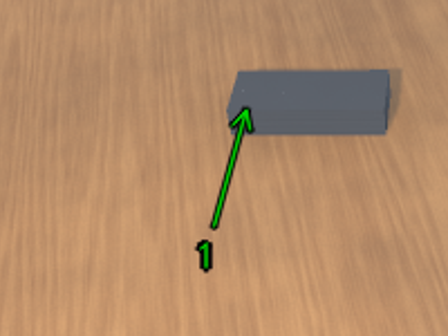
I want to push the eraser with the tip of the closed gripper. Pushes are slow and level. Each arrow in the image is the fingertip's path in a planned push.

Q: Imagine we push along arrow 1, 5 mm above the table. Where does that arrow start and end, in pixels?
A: From (214, 226) to (246, 110)

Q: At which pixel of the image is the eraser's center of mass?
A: (311, 102)

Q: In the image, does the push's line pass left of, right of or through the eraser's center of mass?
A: Left of it

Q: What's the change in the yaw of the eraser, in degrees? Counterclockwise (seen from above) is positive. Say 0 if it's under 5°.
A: -28
